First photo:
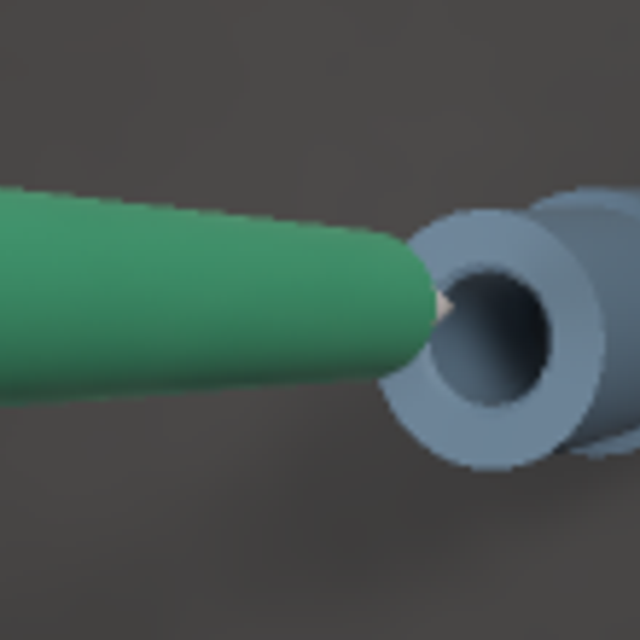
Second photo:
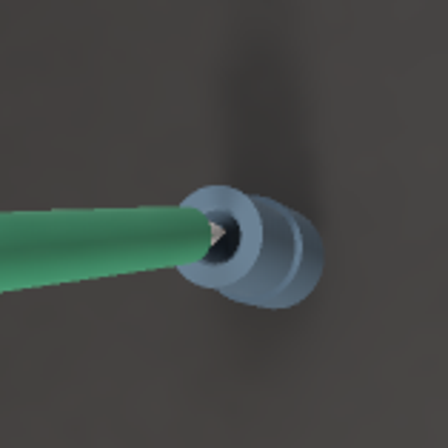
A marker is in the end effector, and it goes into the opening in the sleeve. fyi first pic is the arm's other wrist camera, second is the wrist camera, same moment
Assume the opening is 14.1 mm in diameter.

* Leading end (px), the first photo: (444, 307)
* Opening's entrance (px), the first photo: (484, 339)
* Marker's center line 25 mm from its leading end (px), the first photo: (356, 305)
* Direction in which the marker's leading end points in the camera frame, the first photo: [0.34, 0.01, 0.94]
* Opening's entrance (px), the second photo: (214, 236)
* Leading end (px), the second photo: (222, 231)
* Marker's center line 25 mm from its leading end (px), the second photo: (181, 235)
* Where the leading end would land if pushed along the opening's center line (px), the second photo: (229, 234)
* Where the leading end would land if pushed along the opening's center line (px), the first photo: (466, 304)

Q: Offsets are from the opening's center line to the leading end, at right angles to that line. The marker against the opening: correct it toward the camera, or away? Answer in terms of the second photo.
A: away

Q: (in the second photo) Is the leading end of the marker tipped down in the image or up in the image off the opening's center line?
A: Up

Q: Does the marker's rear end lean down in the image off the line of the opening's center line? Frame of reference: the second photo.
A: Yes

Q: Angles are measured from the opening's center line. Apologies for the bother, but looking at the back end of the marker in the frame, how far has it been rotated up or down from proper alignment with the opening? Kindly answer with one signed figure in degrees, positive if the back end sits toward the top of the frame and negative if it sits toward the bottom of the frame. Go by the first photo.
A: +2°

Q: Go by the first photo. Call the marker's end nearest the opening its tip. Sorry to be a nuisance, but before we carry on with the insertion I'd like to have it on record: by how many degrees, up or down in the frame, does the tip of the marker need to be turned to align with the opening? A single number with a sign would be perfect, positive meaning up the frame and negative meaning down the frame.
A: +2°
